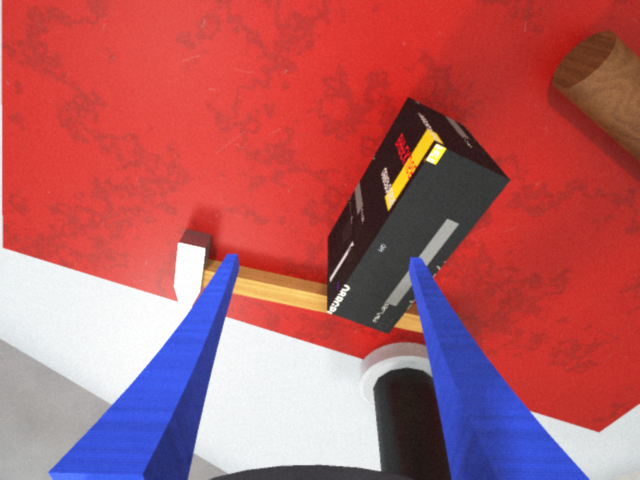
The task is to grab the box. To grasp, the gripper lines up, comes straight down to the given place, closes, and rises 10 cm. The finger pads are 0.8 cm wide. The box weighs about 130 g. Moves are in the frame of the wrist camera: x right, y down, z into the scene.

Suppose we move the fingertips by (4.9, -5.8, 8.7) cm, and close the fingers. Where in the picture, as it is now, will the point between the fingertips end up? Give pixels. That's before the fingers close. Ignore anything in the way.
(406, 155)

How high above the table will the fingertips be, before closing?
5.9 cm

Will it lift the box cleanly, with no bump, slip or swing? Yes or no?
No
